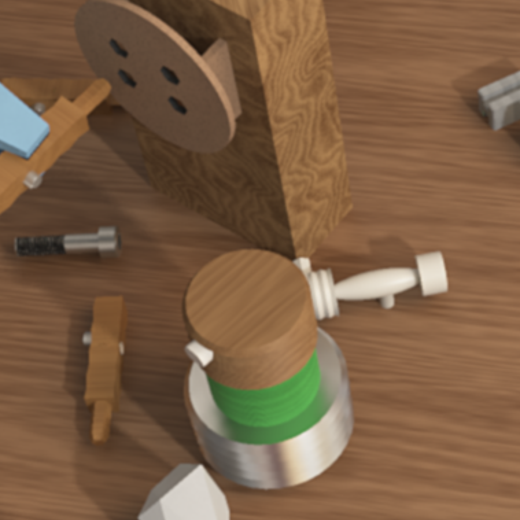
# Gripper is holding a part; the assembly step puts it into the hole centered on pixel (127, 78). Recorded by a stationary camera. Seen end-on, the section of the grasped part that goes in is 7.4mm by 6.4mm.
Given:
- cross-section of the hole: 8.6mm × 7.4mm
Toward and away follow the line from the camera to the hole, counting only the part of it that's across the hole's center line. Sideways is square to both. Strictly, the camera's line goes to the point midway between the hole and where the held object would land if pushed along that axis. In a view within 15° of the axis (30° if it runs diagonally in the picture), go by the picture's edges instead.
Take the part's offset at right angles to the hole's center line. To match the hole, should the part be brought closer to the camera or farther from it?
Closer
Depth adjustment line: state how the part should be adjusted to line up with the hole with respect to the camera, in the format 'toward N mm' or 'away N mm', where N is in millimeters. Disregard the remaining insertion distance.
toward 7 mm
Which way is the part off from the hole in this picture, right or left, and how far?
Left, 4 mm
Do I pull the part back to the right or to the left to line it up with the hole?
right
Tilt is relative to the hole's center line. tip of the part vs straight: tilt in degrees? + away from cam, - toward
-3°
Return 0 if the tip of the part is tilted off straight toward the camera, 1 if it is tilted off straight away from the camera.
0
